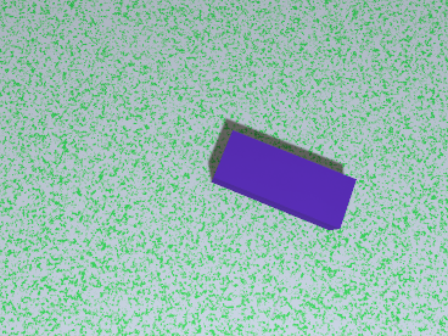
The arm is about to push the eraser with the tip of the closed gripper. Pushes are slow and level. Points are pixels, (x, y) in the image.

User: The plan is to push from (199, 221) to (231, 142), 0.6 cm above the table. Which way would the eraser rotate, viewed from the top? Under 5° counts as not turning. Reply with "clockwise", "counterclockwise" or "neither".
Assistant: clockwise
